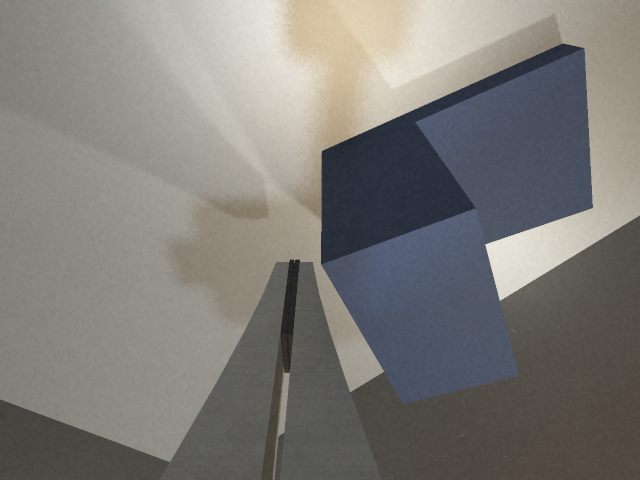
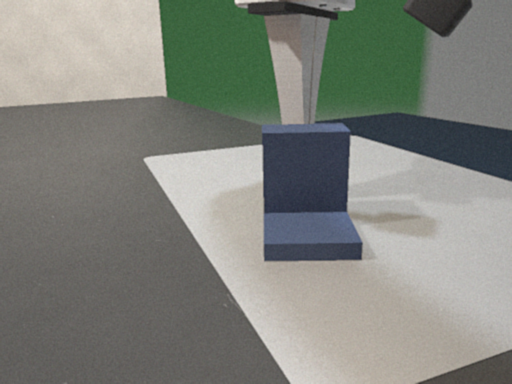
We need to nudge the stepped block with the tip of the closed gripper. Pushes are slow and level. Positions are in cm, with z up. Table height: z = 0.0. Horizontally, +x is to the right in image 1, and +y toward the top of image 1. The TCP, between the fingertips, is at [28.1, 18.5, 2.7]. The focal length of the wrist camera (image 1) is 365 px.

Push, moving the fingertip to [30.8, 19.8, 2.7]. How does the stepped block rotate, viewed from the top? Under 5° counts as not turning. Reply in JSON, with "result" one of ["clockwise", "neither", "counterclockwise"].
{"result": "neither"}
